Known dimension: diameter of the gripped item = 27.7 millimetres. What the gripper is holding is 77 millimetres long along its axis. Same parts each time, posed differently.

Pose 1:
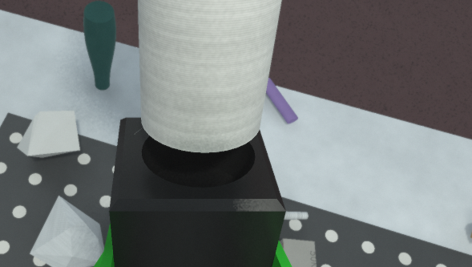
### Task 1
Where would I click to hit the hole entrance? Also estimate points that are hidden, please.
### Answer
(198, 151)
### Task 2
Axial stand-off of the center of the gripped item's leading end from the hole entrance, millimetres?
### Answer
9.4 mm

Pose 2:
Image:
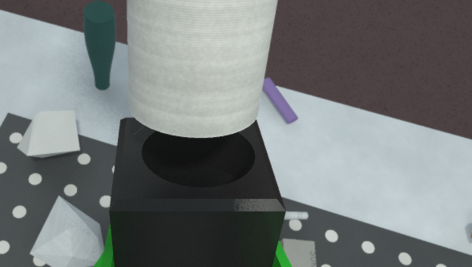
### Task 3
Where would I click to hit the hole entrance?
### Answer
(198, 151)
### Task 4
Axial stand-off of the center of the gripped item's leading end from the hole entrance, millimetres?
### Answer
15.8 mm

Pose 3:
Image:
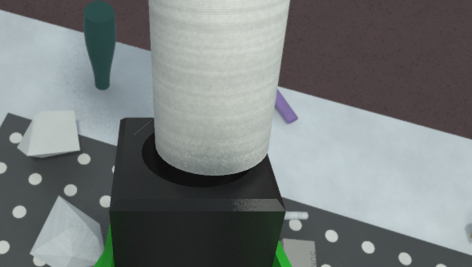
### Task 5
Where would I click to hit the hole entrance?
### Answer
(198, 151)
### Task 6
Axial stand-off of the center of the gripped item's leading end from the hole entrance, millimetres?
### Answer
2.1 mm

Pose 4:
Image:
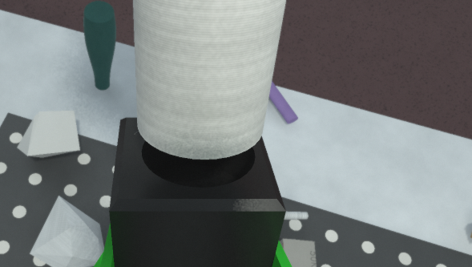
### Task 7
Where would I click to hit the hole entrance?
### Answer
(198, 151)
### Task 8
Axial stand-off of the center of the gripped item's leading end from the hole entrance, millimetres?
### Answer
11.6 mm
